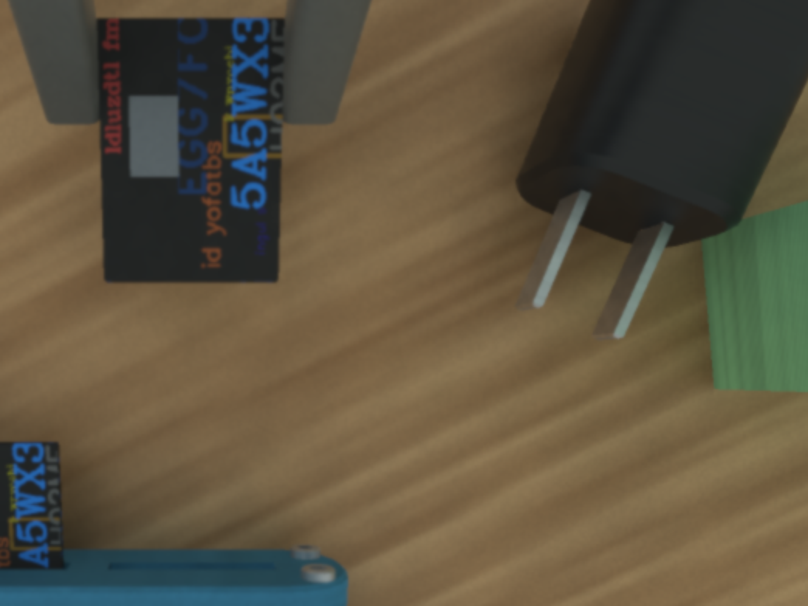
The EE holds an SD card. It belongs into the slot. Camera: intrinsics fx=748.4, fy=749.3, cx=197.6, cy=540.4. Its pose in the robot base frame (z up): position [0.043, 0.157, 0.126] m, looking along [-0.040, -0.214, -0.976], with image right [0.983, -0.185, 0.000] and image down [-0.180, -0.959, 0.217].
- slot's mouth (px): (192, 565)
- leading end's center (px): (191, 281)
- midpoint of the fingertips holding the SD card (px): (191, 91)
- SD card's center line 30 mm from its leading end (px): (190, 38)
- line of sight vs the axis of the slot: 76°
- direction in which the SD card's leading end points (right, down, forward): [0.00, 0.98, 0.22]
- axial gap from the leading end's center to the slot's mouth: 41.8 mm
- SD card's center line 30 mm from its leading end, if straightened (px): (190, 38)
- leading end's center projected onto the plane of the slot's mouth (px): (191, 574)

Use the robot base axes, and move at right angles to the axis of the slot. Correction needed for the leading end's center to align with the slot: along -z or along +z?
-z

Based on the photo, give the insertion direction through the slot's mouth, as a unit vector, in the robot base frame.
[-0.18, -0.98, 0.00]

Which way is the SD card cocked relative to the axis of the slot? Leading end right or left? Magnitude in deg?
0°

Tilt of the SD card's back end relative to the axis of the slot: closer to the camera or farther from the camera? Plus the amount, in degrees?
0°

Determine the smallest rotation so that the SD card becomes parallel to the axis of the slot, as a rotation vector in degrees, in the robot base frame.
[0, 0, 0]

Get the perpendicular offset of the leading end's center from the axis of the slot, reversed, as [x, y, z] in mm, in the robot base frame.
[0.0, 0.0, -4.9]

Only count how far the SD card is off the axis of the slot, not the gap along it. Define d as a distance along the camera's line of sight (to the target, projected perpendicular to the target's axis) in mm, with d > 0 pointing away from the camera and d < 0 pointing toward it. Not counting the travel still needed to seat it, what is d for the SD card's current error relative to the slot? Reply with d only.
-4.9

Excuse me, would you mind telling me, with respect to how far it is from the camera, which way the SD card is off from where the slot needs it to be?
Too near the camera

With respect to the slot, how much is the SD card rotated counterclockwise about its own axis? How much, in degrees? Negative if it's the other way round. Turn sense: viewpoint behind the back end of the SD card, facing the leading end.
0
